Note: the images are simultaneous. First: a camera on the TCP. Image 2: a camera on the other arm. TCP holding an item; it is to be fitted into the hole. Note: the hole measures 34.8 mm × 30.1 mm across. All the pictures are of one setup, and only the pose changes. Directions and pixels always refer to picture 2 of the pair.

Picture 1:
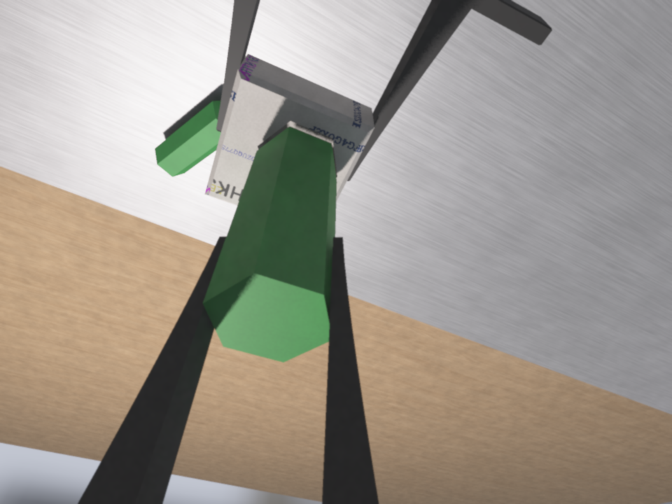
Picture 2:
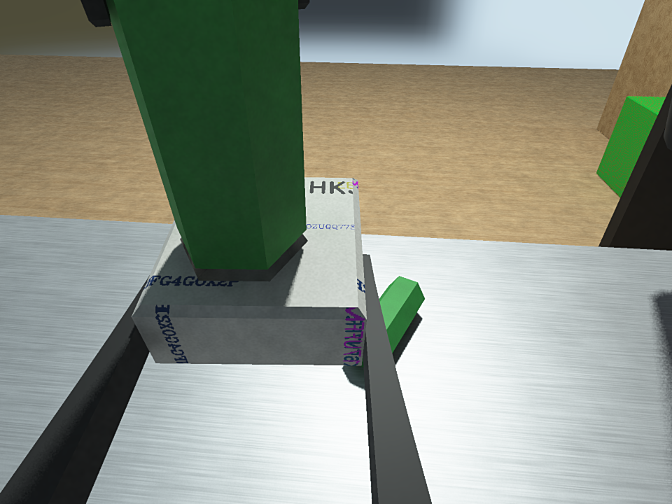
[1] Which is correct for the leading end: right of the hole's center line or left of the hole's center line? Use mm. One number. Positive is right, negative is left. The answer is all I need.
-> 0

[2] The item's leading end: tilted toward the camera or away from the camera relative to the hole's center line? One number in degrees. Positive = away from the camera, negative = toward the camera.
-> 0

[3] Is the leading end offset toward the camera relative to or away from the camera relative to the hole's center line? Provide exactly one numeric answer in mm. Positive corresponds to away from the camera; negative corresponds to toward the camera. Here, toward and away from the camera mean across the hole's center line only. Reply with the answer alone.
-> 0

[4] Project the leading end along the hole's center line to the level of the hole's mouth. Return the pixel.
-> [243, 239]

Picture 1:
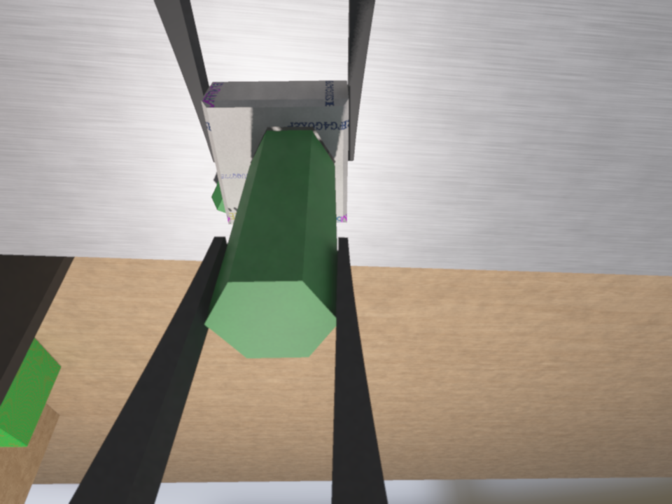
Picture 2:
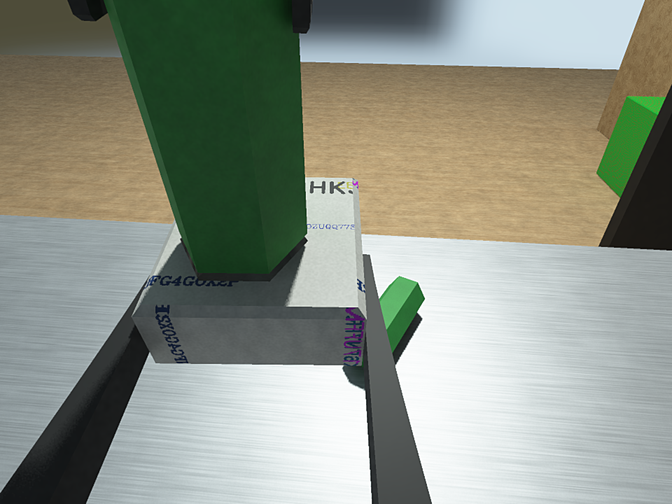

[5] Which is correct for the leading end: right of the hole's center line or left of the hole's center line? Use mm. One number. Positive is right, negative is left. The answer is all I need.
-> 0

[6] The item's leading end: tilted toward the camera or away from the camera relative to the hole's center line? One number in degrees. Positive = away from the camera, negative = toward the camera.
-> 0

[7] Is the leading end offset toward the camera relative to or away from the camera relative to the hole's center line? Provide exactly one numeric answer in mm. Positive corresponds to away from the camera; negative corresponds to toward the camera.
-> 0

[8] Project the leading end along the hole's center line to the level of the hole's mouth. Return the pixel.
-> [244, 239]
